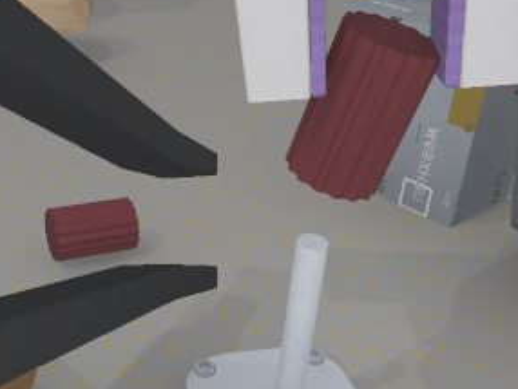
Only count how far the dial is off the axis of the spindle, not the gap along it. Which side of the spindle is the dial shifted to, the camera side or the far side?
The camera side, 16.2 mm.

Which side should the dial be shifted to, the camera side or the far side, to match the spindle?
The far side, 16.2 mm.

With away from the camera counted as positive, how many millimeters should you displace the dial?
16.2 mm

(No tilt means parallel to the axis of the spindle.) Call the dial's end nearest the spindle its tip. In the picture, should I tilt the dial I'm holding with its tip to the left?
No
